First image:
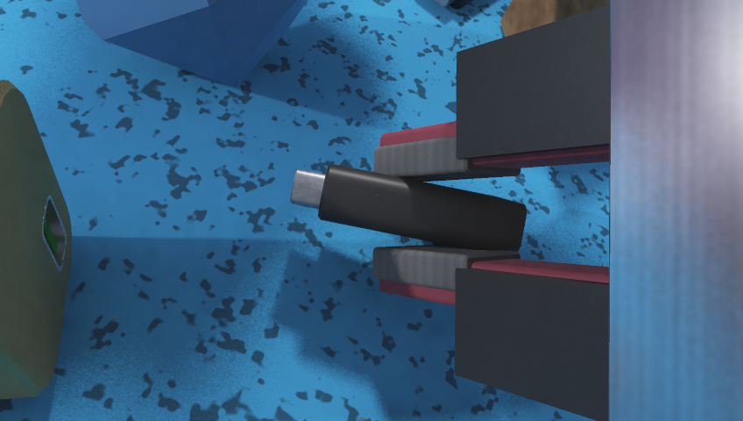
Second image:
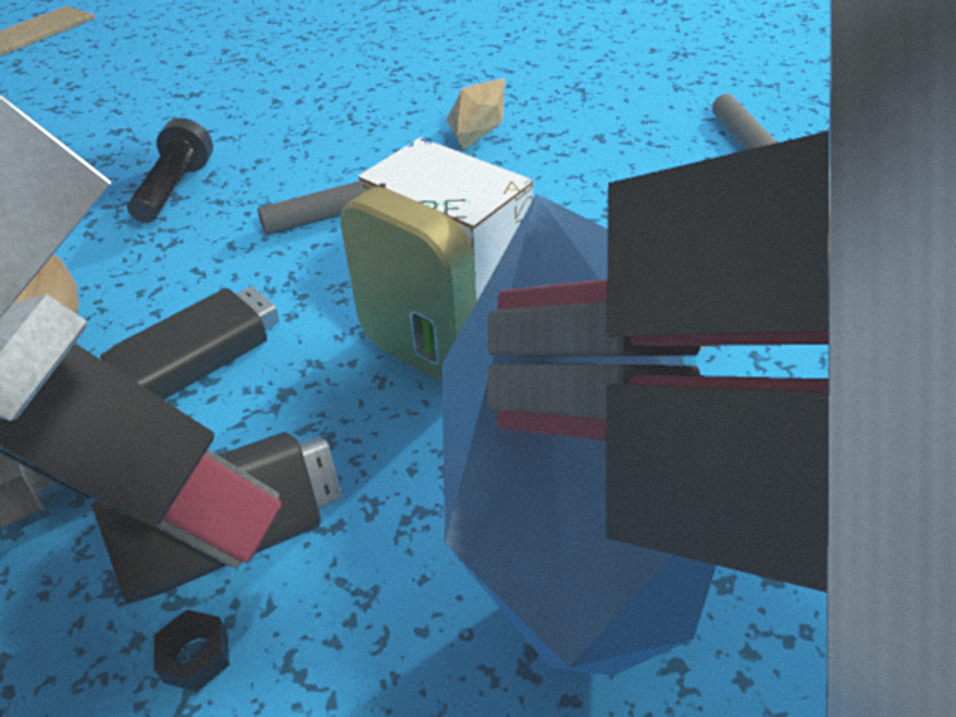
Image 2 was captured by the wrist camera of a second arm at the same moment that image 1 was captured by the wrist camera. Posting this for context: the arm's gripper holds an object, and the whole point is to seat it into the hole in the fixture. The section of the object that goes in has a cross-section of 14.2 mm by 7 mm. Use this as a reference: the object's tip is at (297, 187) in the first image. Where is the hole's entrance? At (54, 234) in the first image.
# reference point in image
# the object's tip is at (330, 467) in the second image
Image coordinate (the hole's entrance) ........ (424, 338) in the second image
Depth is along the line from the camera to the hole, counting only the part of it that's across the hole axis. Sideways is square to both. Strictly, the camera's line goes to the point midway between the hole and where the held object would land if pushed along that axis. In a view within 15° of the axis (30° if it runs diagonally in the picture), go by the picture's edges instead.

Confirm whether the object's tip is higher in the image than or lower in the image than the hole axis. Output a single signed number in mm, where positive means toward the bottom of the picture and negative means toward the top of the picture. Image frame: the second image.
+8.6
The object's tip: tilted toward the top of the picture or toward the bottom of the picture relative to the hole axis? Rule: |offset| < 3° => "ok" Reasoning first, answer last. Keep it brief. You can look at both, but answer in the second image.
Tip at (330, 467)
30 mm back along its center line: (190, 521)
If it were straight, that would be at (219, 566)
The difference has a component of 52.4 px toward the top of the picture
At about 5.08 px/mm, that's 52.4 / 5.08 = 10.3 mm
Its back end leans asin(10.3 / 30) = 20° that way, so its tip points toward the bottom of the picture
=> down
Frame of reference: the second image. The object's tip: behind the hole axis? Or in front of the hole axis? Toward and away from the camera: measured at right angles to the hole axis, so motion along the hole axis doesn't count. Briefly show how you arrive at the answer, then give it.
The second image: tip at (330, 467), hole at (424, 338)
The first image: tip at (297, 187), hole at (54, 234)
Let g be the gap along the axis, d the offset away from the second image's camera, and s the offset downward in the second image
s ≈ 8.6 mm
In the second image it looks 33.8 mm out along the axis: 0.85 g + 0.52 d - 0.01 s = 33.8
In the first image it looks -9.5 mm across the axis (down is positive): 0.91 d - 0.42 s = -9.5
Solving: g = 43.8 mm, d = -6.5 mm
=> in front
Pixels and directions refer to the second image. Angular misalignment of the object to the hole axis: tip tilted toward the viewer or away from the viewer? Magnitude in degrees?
4° toward
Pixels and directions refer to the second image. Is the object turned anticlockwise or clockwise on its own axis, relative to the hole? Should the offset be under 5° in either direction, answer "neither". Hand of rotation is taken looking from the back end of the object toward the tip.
anticlockwise
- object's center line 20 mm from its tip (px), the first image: (390, 206)
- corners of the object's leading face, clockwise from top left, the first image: (296, 167), (304, 174), (298, 205), (289, 202)
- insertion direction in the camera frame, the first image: [-0.95, -0.01, -0.30]
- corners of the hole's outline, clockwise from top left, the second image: (411, 311), (433, 322), (437, 364), (416, 352)
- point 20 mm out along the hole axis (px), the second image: (370, 383)
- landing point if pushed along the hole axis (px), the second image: (457, 354)
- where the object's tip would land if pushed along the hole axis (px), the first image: (62, 183)
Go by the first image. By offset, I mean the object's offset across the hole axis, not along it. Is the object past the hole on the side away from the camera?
Yes
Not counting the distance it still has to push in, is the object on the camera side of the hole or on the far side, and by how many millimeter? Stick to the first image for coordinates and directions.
On the far side, 5.4 mm.
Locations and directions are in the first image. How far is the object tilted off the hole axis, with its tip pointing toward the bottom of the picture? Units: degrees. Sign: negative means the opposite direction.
-11
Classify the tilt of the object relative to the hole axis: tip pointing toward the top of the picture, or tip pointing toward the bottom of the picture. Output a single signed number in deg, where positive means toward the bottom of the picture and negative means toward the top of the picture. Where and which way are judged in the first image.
-11
